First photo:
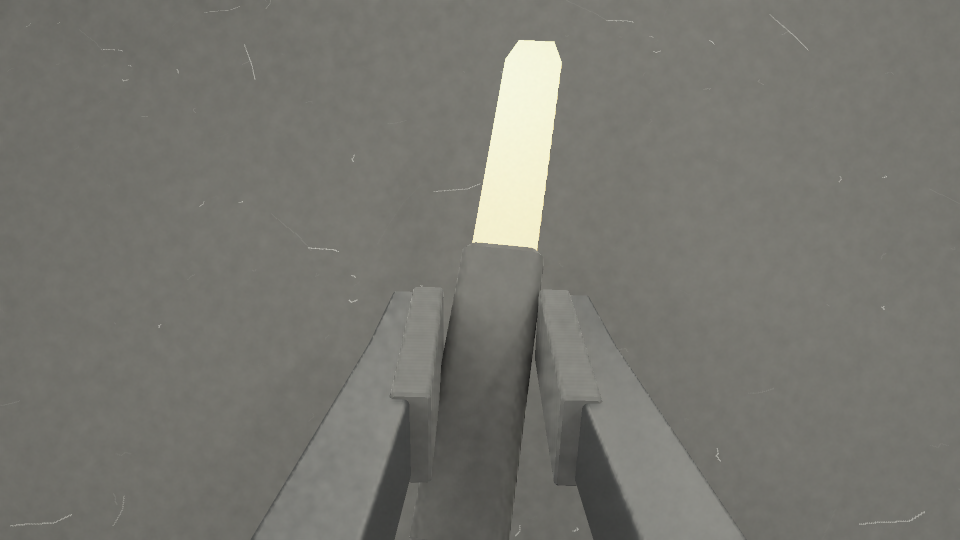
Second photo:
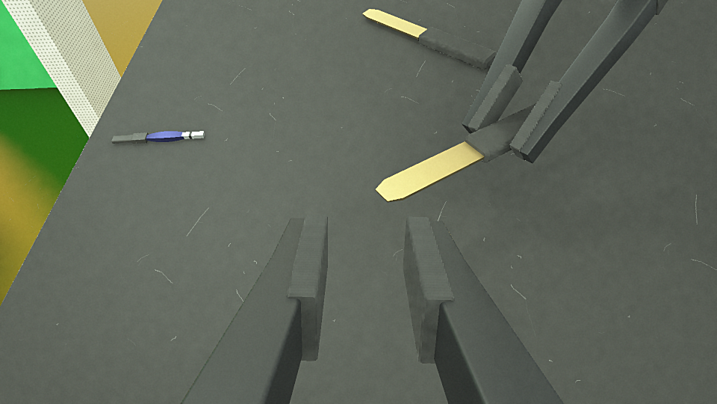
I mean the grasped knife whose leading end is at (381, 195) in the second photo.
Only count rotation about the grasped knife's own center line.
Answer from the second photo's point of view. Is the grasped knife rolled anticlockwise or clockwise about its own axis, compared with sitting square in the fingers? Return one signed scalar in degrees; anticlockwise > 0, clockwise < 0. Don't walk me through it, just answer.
-6

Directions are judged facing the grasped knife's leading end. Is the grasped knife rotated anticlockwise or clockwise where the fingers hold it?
clockwise

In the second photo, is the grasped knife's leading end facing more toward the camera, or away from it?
toward

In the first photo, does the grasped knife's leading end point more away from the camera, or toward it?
away
